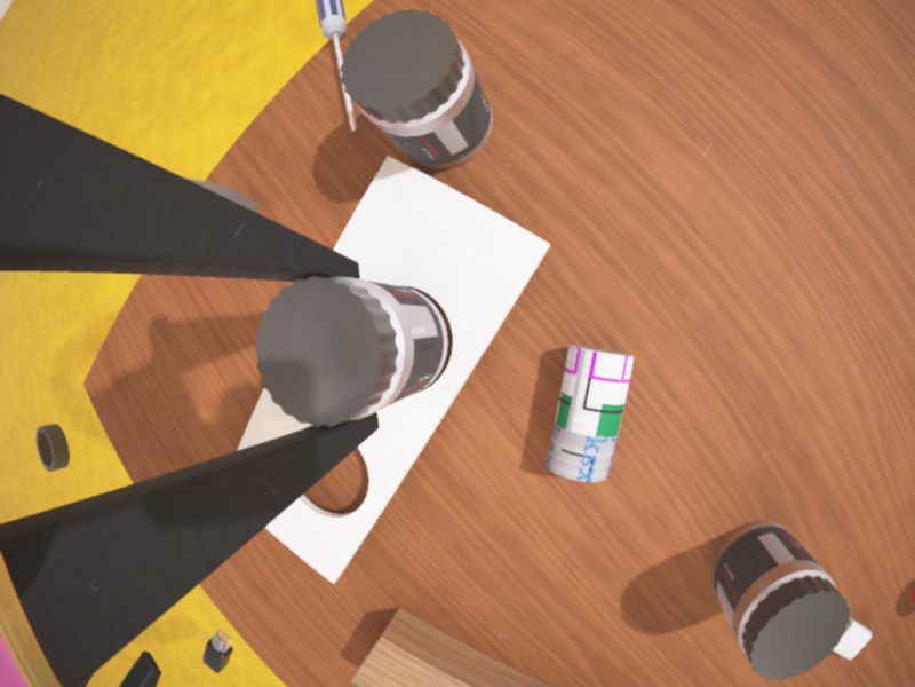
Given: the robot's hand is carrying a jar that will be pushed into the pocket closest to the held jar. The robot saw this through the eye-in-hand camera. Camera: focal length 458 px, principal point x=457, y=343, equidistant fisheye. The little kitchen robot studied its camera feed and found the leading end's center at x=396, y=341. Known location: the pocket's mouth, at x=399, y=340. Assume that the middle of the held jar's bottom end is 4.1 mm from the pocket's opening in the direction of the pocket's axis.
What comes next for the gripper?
It's lined up and straight, so push it straight in.
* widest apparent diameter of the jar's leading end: 100 px
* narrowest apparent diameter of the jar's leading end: 92 px
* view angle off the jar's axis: 22°
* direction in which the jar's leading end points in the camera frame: [0.24, -0.05, 0.97]
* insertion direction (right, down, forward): [0.24, -0.05, 0.97]
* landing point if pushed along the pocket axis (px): x=399, y=341
